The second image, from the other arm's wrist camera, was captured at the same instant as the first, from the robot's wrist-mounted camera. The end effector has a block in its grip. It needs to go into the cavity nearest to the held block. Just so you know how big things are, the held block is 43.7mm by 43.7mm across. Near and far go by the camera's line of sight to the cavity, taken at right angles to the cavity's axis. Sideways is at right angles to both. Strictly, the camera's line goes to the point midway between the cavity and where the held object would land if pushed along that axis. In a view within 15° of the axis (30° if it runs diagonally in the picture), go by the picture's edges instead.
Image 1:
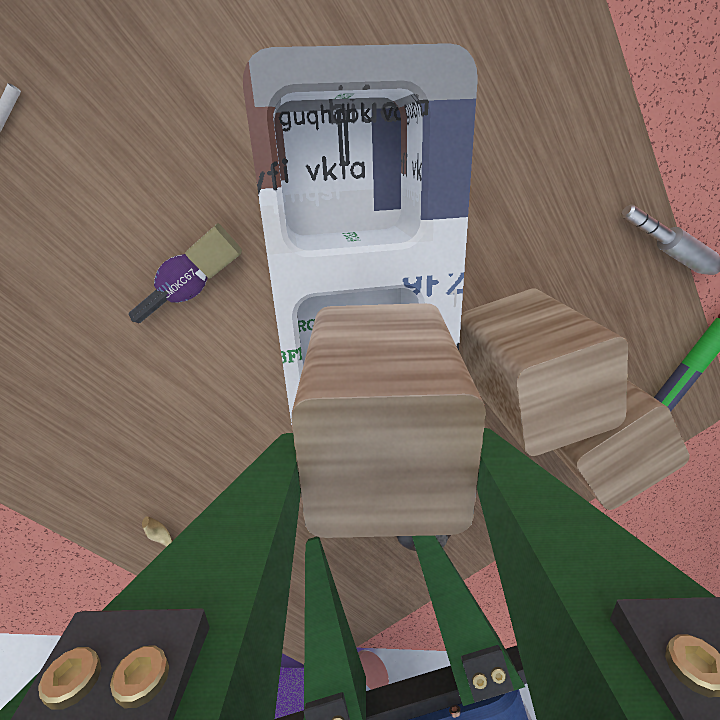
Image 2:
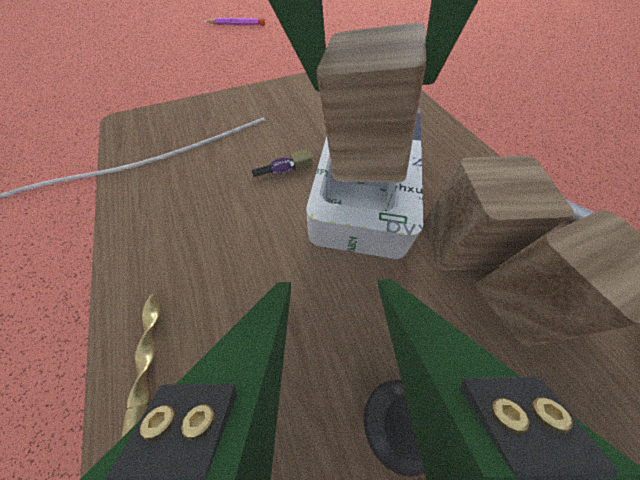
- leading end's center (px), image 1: (378, 361)
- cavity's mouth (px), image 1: (361, 350)
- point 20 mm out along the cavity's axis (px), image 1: (371, 374)
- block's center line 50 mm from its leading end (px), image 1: (386, 448)
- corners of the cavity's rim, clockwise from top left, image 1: (295, 299), (420, 287), (418, 394), (308, 408)
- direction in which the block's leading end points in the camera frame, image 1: [0.00, -0.45, 0.89]
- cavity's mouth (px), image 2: (361, 178)
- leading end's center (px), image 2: (371, 157)
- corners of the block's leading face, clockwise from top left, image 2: (342, 136), (407, 135), (406, 183), (331, 181)
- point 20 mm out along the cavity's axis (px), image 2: (366, 154)
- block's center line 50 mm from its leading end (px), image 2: (372, 70)
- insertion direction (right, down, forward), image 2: [0.00, 0.51, 0.86]
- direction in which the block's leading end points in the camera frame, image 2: [0.16, 0.54, 0.83]
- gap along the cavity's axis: 16.0 mm
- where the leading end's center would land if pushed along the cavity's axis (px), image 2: (367, 176)
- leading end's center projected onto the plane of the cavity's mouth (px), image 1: (370, 343)
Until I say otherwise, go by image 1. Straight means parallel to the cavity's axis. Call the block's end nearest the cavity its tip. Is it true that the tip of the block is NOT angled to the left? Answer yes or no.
yes
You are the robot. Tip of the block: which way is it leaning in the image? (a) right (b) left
a
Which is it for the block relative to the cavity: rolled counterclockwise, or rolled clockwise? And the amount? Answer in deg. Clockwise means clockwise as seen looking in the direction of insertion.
clockwise, 1°
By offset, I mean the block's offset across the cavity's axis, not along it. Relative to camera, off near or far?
Near
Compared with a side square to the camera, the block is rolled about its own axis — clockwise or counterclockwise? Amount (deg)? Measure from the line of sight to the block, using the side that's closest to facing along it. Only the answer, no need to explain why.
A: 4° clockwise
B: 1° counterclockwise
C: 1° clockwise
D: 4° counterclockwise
A
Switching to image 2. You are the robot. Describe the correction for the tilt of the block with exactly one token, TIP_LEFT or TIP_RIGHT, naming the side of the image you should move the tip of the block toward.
TIP_LEFT
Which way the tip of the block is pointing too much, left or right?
It points too much to the right.
